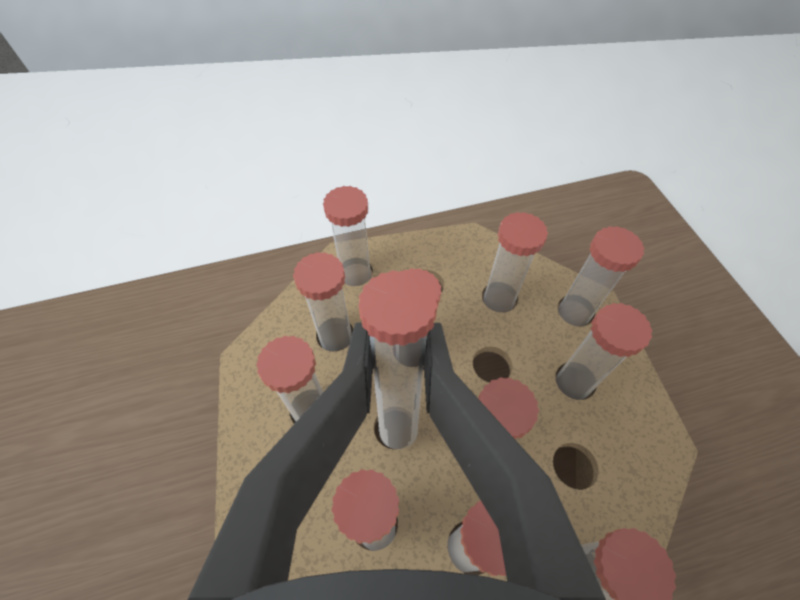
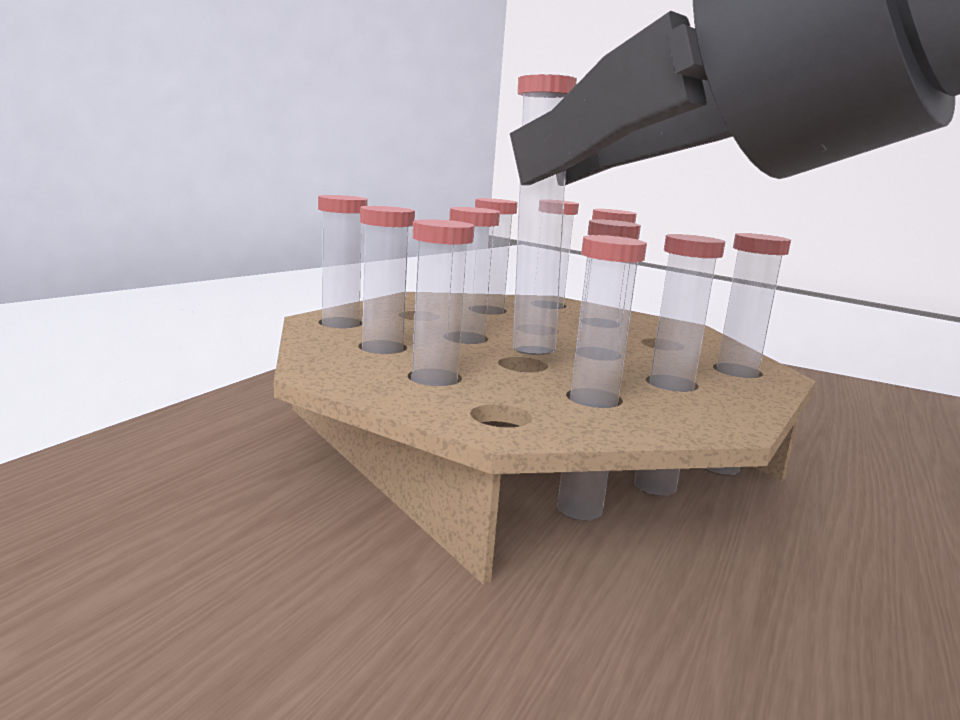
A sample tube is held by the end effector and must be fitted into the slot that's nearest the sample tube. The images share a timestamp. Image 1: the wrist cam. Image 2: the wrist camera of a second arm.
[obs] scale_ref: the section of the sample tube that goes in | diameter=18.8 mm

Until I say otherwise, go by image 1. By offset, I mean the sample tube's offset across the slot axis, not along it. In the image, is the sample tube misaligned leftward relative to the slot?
No

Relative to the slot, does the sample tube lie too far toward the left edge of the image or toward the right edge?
It lies too far toward the right edge.

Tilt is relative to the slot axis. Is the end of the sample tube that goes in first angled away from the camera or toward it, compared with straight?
toward

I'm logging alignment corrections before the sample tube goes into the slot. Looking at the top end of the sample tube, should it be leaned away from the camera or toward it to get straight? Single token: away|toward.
toward

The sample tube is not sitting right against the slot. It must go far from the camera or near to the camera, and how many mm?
Far from the camera, by 4.0 mm.
